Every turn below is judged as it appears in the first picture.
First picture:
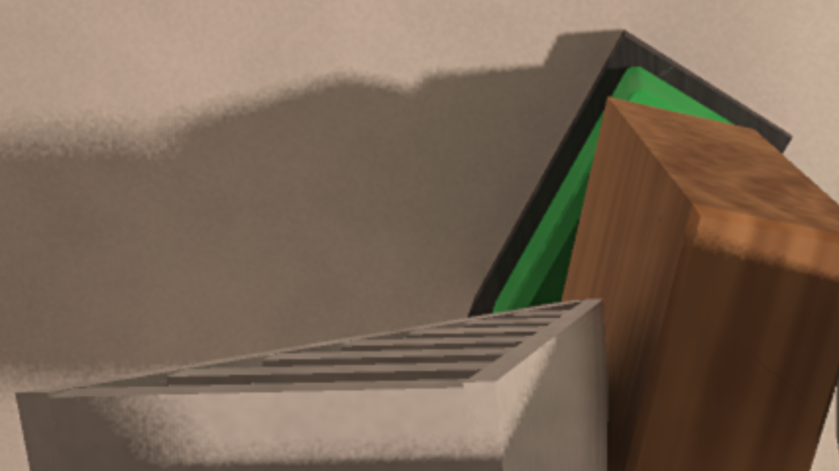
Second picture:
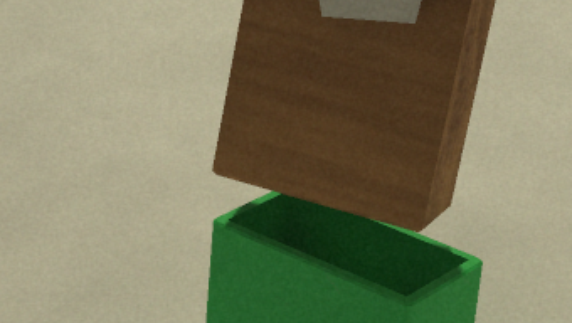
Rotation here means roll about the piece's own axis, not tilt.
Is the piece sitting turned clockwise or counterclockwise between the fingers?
clockwise

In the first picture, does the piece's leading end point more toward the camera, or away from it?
away

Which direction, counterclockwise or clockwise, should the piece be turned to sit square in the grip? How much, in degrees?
16 degrees counterclockwise
